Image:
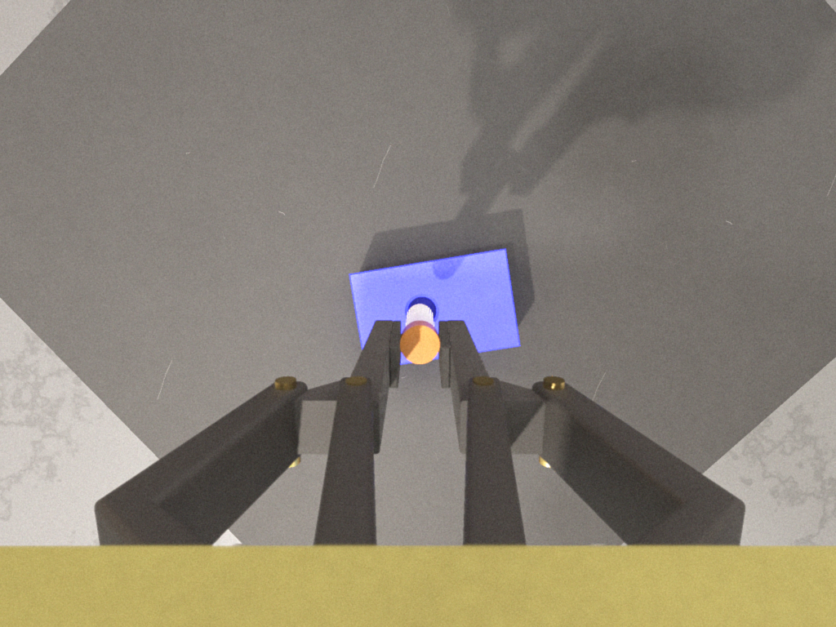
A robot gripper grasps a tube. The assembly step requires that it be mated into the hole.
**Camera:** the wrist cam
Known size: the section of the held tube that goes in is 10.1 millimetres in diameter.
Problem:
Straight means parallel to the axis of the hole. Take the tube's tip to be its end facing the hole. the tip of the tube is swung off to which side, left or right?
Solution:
left
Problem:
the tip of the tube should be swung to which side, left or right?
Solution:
right
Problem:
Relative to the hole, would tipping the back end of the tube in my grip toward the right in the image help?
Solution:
No
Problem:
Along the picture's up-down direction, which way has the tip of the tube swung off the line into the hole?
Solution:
Upward
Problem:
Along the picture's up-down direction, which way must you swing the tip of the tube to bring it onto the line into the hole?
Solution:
Downward
